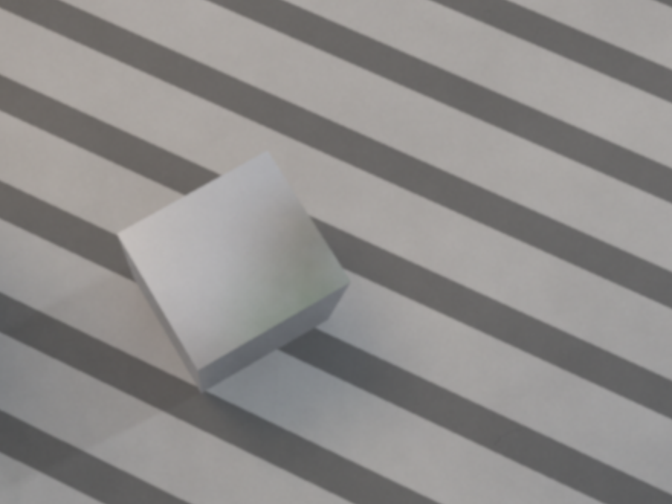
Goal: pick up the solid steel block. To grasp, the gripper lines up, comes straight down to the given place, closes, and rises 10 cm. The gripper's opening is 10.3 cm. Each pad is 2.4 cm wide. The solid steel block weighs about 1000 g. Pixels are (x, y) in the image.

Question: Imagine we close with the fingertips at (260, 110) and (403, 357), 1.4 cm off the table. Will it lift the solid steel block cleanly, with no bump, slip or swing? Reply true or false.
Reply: false
